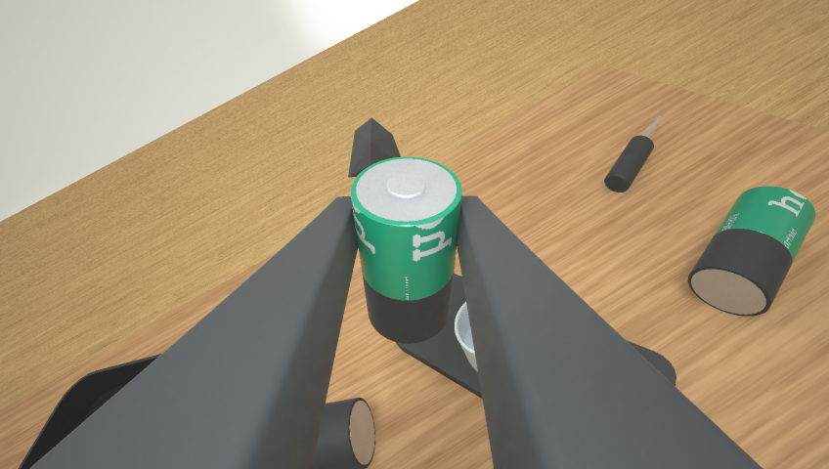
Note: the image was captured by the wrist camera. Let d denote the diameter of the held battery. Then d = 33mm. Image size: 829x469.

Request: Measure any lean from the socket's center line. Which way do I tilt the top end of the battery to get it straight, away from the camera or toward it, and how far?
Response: Away from the camera, 7 degrees
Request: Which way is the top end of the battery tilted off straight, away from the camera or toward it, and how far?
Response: Toward the camera, 7 degrees
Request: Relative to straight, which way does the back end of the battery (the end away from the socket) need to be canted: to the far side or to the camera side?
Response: Far side
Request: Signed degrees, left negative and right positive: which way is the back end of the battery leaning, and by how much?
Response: +18°
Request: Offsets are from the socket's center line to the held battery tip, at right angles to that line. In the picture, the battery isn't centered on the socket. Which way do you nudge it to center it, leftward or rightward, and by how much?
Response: Rightward, 30 mm
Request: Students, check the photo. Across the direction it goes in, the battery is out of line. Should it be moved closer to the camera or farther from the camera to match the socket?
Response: Farther
